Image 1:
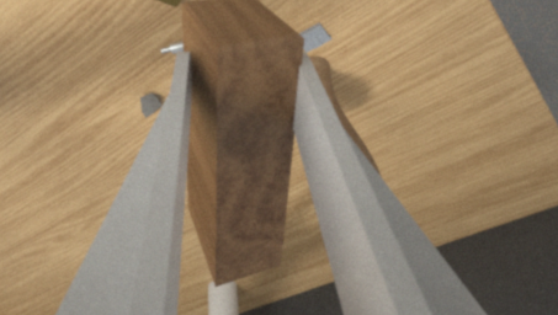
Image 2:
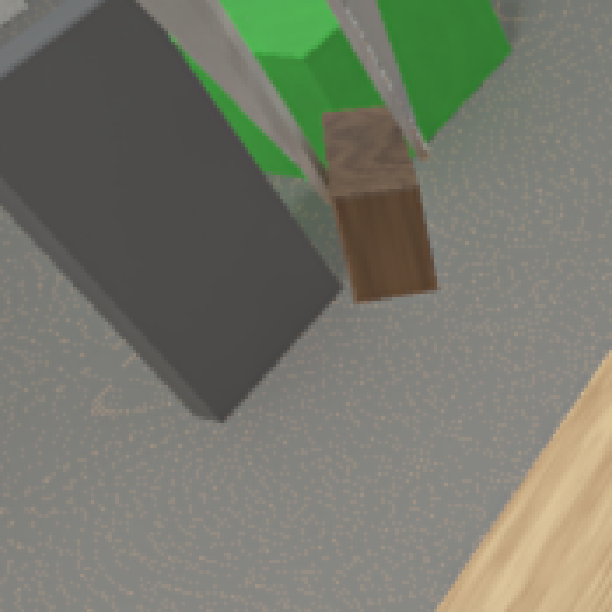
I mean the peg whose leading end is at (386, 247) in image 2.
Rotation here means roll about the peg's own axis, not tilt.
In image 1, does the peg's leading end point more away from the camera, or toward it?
Away
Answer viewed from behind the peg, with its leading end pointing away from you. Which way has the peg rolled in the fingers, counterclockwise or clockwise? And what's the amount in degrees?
Counterclockwise, 18°
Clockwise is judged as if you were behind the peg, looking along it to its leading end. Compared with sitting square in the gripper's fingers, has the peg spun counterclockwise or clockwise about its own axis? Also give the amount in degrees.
Counterclockwise, 18°
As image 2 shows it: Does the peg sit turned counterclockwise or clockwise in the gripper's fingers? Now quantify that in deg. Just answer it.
Clockwise, 18°
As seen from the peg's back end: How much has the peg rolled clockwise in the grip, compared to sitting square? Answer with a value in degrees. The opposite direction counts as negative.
-18
